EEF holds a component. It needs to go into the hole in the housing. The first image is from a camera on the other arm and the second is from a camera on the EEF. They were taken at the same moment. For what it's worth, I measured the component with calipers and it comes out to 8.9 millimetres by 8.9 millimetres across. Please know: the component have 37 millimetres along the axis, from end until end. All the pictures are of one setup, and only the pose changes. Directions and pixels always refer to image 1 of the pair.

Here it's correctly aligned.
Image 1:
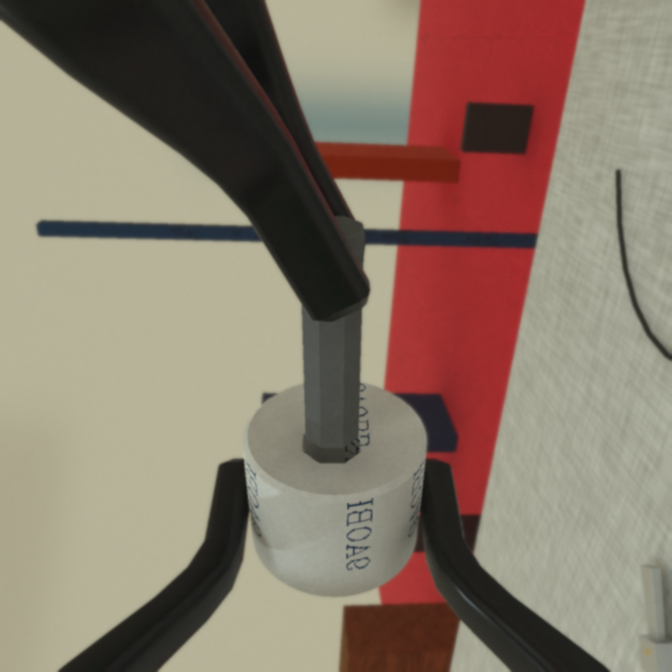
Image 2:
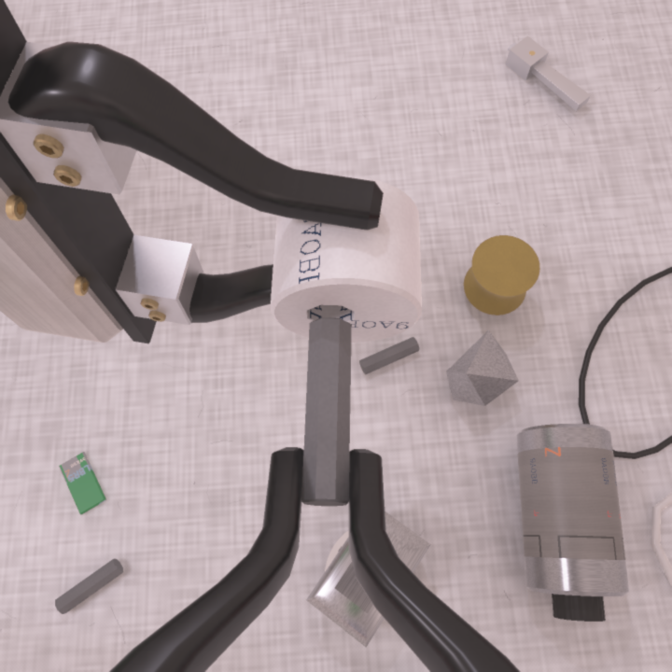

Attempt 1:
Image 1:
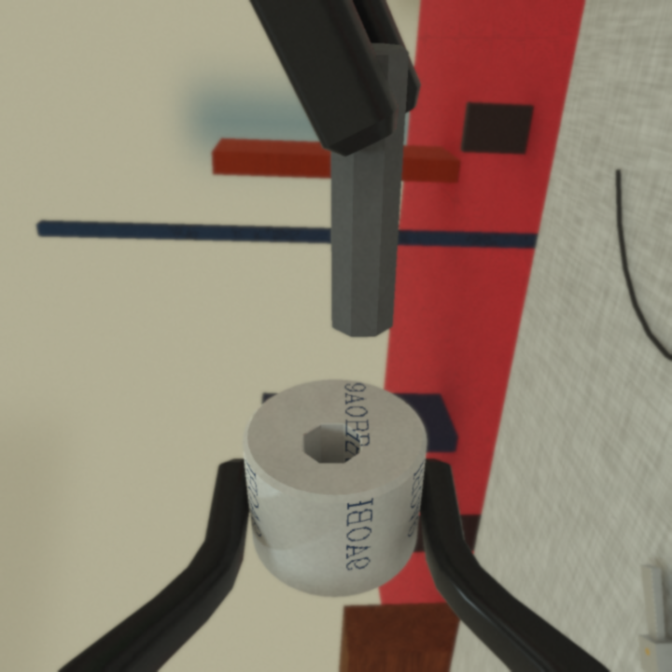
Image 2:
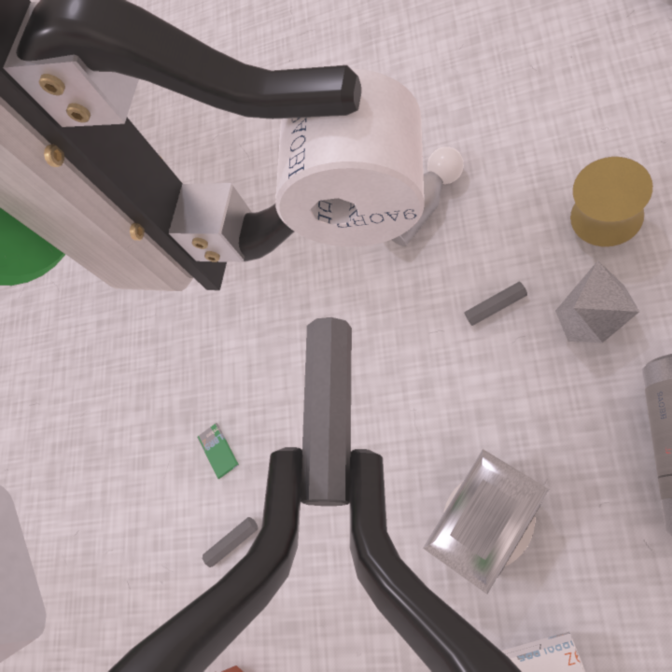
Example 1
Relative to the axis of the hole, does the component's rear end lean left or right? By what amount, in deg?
0°
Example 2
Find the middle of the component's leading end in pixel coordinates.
[361, 323]

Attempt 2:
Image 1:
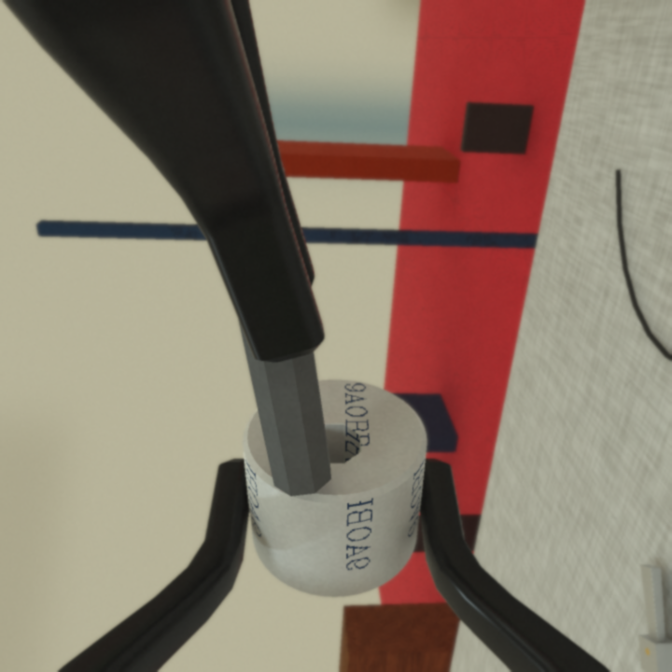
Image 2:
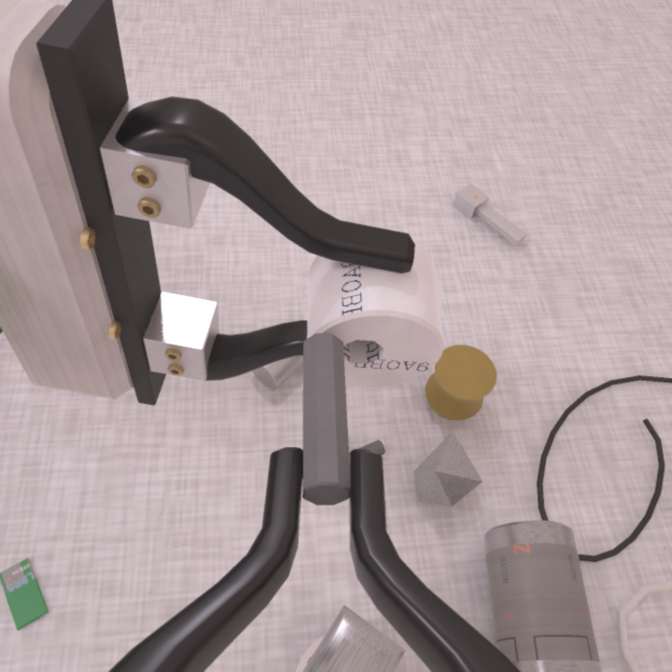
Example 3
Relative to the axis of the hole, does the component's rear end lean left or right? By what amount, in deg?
Left, 6°
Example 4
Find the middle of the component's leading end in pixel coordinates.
[303, 476]

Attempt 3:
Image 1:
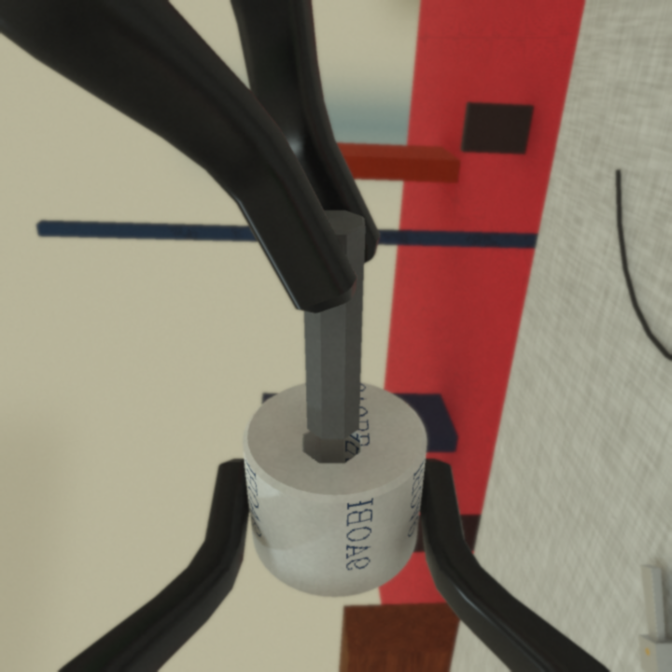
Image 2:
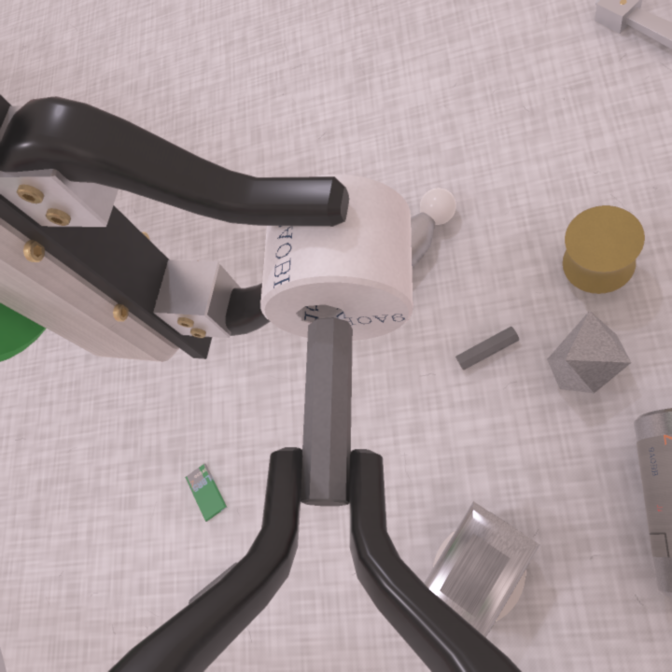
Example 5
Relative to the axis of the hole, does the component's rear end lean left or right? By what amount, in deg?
0°
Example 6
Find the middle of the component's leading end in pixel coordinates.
[333, 423]

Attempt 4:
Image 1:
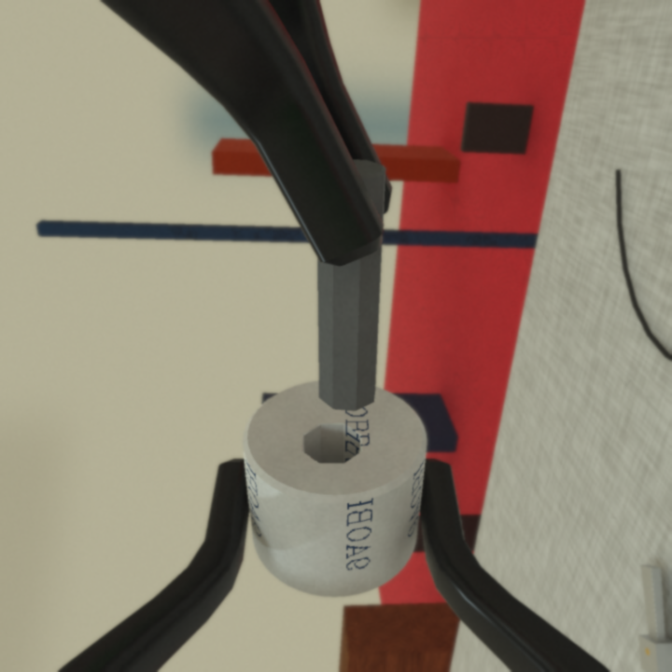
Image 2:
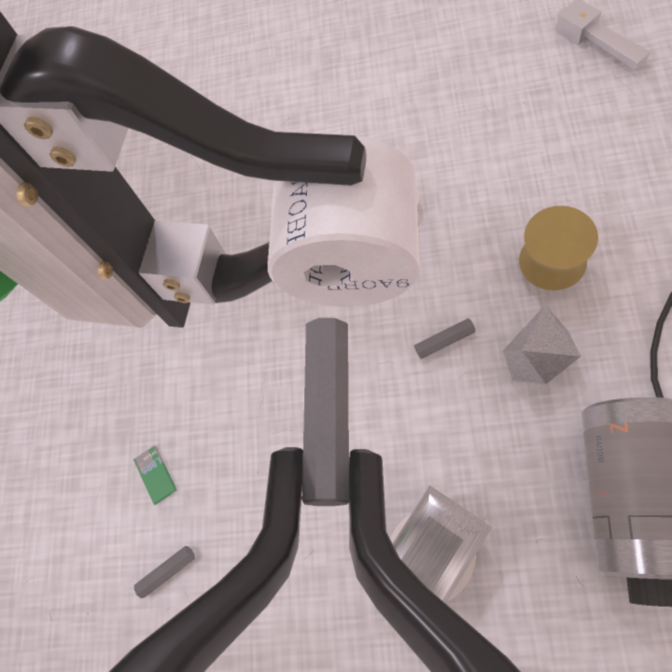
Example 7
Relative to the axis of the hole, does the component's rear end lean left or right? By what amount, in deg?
0°
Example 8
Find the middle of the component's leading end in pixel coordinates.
[347, 395]

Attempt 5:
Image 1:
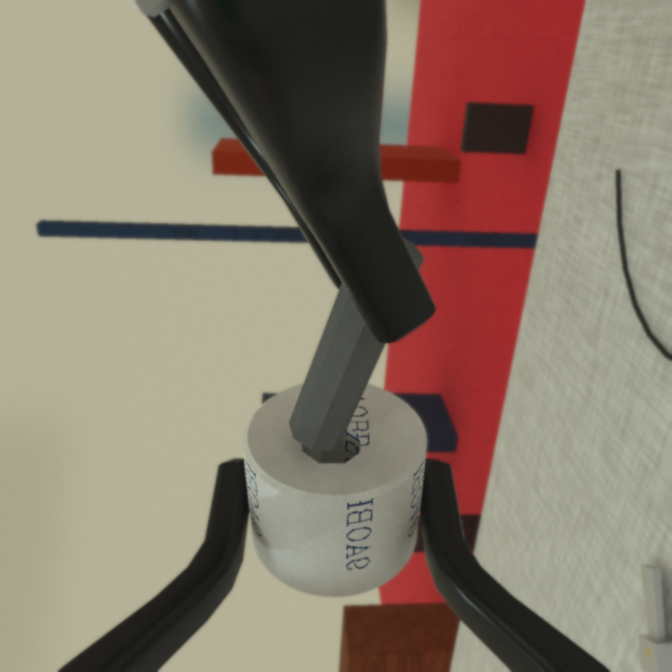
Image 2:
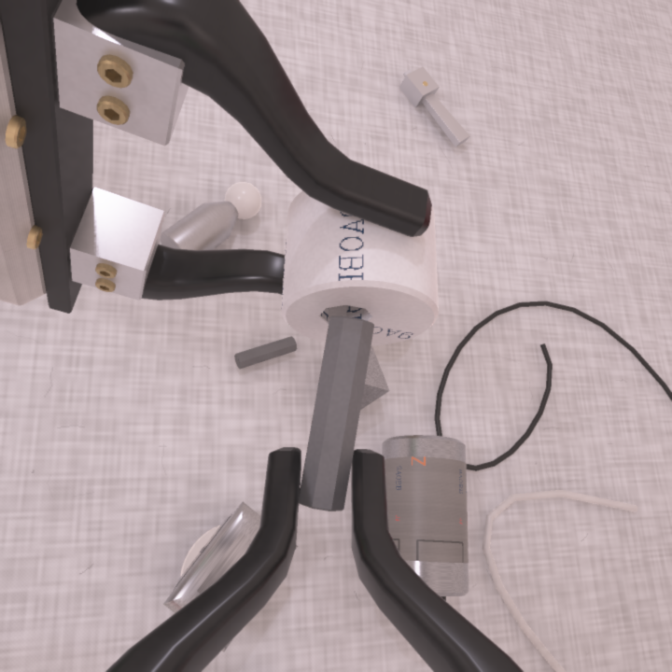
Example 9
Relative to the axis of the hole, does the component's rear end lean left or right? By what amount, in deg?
Right, 18°
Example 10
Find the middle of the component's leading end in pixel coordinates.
[314, 432]
